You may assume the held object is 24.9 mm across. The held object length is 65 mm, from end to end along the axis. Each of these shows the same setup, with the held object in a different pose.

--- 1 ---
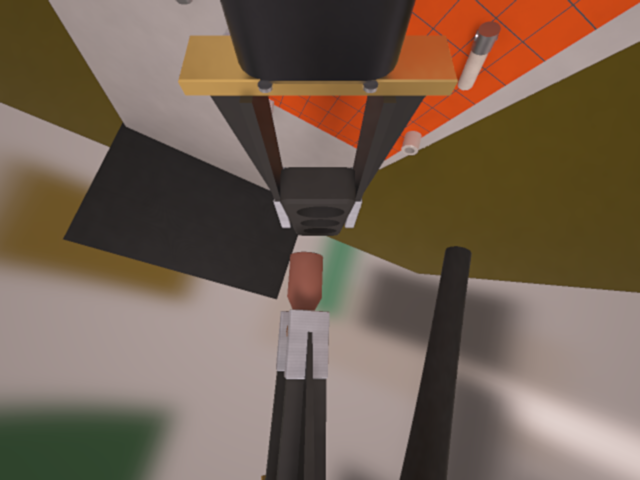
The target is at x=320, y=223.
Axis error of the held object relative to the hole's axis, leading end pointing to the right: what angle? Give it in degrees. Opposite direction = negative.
3
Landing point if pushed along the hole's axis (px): x=307, y=226

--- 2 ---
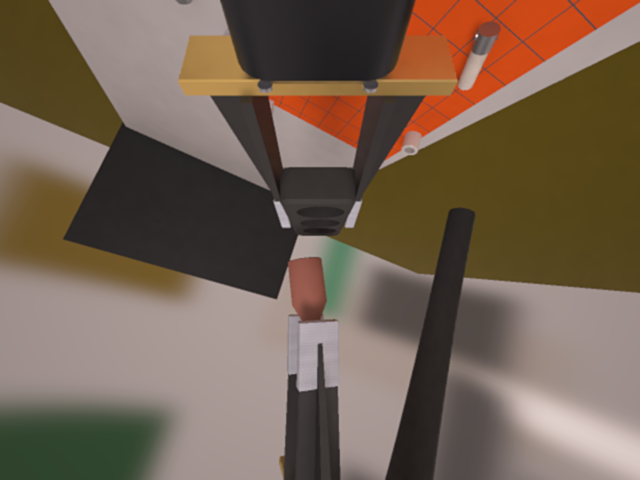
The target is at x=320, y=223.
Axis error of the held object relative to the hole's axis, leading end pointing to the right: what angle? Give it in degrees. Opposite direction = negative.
-7
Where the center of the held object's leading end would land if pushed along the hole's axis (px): x=304, y=225
